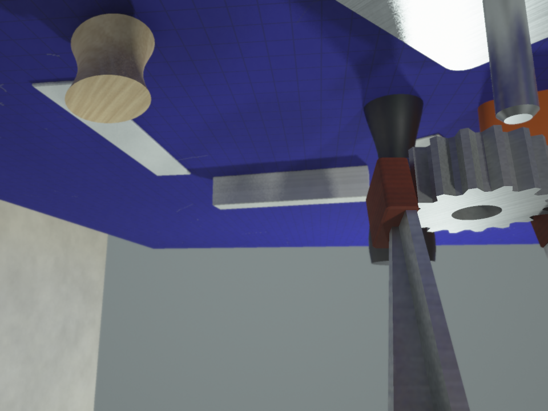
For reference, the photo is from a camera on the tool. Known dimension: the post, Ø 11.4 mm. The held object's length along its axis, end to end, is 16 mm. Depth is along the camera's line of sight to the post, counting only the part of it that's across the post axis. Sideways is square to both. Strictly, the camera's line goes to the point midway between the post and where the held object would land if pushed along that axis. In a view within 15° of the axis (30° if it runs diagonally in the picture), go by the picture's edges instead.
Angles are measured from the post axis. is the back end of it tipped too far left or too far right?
right
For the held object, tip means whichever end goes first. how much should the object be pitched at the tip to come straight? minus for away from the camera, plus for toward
+7°
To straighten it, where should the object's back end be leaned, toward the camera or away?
It should be leaned away from the camera.
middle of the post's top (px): (518, 119)
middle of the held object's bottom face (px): (468, 159)
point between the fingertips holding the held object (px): (467, 180)
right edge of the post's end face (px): (532, 116)
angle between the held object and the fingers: 16 degrees
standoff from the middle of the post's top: 1.22 cm
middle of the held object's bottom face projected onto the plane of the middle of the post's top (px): (464, 120)
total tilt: 7 degrees
